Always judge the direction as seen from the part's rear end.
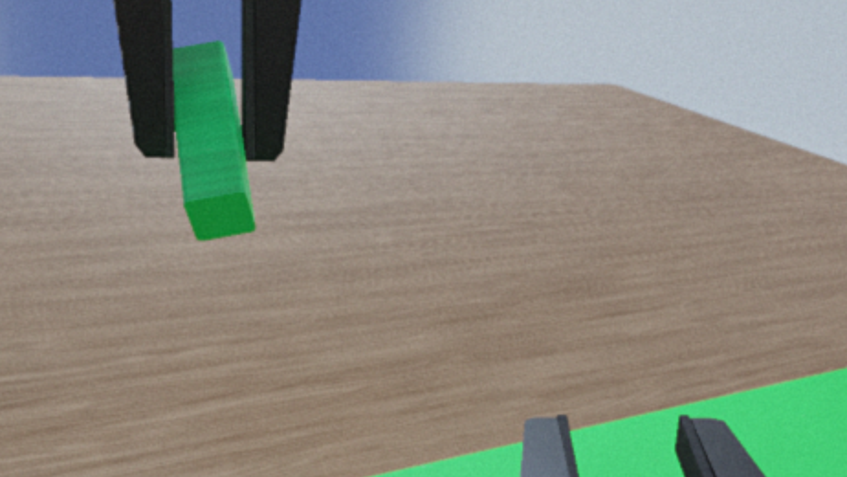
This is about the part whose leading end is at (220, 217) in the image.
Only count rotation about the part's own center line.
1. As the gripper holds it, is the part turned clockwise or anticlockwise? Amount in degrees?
clockwise, 16.3°
